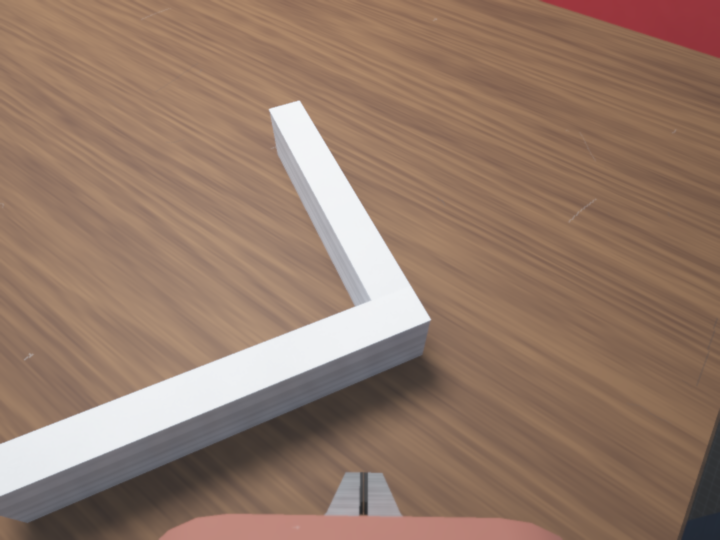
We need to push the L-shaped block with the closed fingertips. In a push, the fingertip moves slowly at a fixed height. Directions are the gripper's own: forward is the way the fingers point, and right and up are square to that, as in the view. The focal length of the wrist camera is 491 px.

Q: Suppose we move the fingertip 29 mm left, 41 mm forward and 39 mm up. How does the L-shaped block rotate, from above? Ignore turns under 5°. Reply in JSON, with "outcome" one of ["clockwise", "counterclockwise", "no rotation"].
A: {"outcome": "no rotation"}
